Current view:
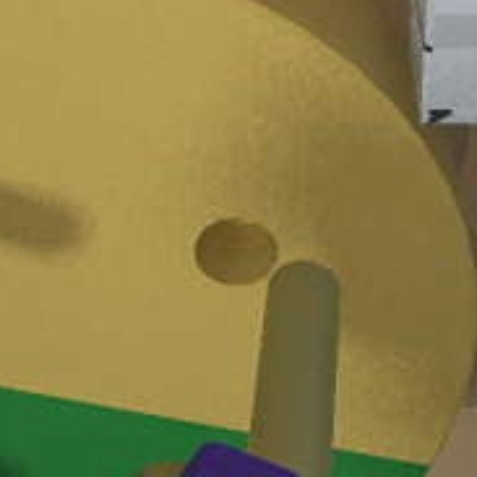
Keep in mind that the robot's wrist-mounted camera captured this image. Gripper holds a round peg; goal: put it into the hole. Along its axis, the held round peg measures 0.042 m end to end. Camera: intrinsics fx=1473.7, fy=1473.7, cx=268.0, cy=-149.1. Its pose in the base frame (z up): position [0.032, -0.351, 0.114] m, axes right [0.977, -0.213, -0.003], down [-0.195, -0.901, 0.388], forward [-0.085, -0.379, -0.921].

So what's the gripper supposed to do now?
Swing the round peg's rear end 5° right, pivoting on its tip. Shift the round peg 6 mm left and 4 mm away from the camera. Then push it straight in.
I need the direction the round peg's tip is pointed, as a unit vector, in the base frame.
[0.08, -0.02, -1.00]
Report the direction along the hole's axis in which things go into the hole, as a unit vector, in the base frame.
[0.00, 0.00, -1.00]
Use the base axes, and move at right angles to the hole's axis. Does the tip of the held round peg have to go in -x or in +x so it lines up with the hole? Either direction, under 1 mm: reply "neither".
-x
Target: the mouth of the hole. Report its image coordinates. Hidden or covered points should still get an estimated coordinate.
(236, 252)
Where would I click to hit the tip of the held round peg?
(304, 290)
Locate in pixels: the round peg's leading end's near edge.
(304, 260)
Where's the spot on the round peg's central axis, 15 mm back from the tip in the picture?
(292, 424)
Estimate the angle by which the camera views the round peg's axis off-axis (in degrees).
39°
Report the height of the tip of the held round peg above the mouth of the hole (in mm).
10 mm
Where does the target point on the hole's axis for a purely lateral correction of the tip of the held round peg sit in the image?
(233, 326)
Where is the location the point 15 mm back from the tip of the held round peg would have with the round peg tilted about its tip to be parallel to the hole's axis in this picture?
(308, 425)
